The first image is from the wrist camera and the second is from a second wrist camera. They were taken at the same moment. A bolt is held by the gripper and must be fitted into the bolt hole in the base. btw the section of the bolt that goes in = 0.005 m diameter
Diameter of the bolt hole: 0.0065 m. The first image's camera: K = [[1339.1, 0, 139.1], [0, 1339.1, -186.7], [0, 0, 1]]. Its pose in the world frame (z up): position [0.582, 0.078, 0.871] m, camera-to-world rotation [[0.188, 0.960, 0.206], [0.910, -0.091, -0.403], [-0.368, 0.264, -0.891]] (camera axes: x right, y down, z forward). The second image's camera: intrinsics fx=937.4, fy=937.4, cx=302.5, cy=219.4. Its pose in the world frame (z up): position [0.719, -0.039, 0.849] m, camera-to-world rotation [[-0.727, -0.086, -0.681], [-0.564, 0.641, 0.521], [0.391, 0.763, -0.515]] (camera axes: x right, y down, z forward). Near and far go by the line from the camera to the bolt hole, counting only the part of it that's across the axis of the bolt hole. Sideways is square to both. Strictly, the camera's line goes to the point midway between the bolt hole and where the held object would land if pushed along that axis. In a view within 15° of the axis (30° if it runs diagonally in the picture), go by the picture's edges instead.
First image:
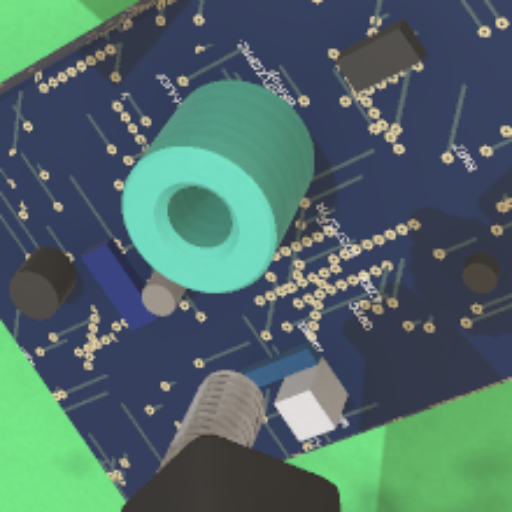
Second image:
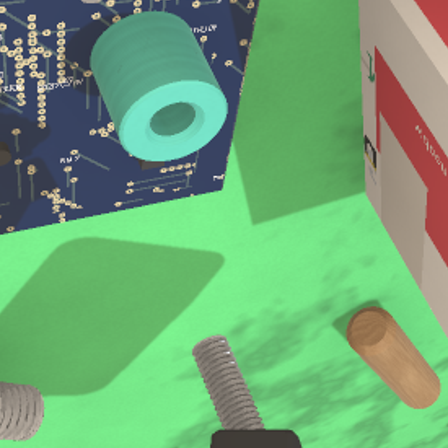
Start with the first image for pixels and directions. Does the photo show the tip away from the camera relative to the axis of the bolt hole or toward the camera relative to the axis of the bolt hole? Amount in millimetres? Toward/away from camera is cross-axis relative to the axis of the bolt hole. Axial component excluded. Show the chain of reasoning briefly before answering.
The first image: tip at (233, 399), bolt hole at (196, 222)
The second image: tip at (208, 344), bolt hole at (175, 124)
Let g be the gap along the axis, d the offset away from the first image's camera, and s the offset to the right in the first image
s ≈ 9.3 mm
In the first image it looks 8.7 mm out along the axis: 0.61 g + 0.79 d - 0.05 s = 8.7
In the second image it looks 27.6 mm out along the axis: 0.77 g - 0.63 d + 0.09 s = 27.6
Solving: g = 27.1 mm, d = -9.3 mm
Answer: toward, 9.3 mm
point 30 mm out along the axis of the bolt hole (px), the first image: (61, 441)
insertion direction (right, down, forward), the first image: [0.37, -0.26, 0.89]
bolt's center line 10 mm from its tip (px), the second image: (237, 412)
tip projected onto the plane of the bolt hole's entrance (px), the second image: (145, 189)
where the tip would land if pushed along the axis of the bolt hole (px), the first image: (325, 201)
